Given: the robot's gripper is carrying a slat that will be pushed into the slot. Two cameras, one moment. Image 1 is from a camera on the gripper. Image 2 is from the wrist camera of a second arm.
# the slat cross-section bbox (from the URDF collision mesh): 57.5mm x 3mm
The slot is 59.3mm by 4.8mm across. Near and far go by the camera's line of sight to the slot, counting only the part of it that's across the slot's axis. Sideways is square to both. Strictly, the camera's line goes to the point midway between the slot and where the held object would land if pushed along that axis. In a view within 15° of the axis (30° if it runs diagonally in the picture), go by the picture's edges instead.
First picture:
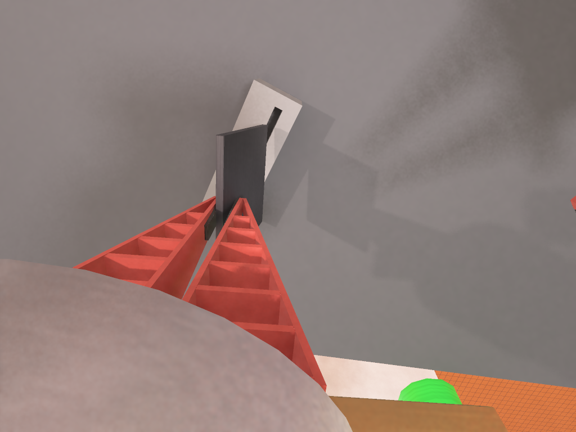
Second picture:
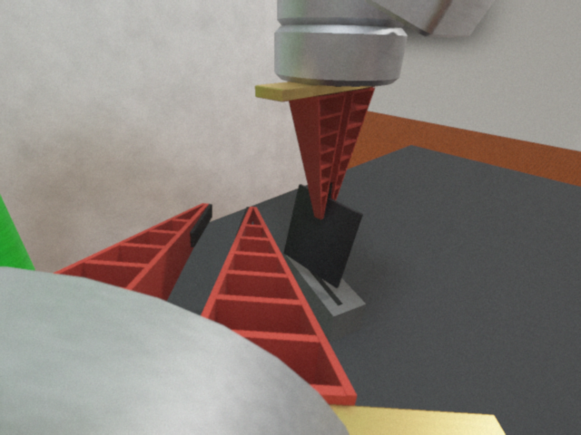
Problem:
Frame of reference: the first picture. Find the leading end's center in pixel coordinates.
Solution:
(262, 175)

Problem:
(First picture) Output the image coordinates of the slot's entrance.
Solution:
(257, 154)

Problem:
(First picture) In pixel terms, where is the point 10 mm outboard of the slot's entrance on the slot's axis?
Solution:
(255, 158)

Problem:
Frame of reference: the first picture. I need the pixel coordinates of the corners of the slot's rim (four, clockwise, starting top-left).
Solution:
(274, 106), (282, 110), (241, 196), (234, 193)

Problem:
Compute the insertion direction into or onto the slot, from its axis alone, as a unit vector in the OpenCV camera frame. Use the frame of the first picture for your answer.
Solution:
[0.01, -0.41, 0.91]

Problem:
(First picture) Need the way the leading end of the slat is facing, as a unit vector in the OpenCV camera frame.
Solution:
[0.16, -0.31, 0.94]

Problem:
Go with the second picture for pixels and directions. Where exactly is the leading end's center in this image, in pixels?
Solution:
(309, 269)

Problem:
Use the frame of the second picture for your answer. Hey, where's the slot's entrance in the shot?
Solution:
(320, 281)

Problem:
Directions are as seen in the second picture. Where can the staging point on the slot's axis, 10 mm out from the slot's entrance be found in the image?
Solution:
(321, 272)

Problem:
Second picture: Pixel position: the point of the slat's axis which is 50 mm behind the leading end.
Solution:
(323, 217)

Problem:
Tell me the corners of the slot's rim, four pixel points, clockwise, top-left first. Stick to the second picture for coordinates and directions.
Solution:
(302, 262), (306, 260), (343, 304), (338, 306)

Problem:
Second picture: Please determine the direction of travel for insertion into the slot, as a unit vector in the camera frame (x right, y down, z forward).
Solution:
[-0.02, 0.87, 0.50]

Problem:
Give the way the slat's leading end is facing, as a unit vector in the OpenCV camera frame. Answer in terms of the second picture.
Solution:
[-0.19, 0.88, 0.44]

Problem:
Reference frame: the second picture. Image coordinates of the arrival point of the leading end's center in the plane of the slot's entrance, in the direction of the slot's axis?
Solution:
(308, 278)

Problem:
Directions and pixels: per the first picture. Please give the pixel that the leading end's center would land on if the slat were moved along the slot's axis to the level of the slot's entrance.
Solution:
(264, 170)

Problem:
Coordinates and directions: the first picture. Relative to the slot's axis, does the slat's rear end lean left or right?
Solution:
left

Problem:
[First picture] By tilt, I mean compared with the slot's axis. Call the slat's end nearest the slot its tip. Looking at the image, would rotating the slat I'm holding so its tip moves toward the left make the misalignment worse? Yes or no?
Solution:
No

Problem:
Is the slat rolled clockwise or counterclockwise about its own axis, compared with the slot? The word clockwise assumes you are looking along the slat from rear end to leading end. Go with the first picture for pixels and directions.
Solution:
counterclockwise

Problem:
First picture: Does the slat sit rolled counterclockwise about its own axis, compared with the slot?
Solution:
yes

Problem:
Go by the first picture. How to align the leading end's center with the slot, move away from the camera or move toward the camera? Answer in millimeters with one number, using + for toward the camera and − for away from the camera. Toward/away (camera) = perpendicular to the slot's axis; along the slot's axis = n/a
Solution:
7.6

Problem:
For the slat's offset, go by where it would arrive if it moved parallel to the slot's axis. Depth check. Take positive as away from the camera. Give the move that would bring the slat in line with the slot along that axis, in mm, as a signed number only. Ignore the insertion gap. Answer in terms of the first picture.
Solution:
-7.6

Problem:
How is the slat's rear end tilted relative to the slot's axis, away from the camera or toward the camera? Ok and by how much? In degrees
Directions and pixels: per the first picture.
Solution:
toward, 2°

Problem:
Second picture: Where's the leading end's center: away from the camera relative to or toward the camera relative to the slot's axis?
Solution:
away

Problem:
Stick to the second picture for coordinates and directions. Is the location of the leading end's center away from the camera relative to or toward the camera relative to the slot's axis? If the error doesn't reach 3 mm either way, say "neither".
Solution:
neither

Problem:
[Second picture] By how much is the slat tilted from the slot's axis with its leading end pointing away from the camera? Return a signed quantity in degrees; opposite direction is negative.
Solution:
-5

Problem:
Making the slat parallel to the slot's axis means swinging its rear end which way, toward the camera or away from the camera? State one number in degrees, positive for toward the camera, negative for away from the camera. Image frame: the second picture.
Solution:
5
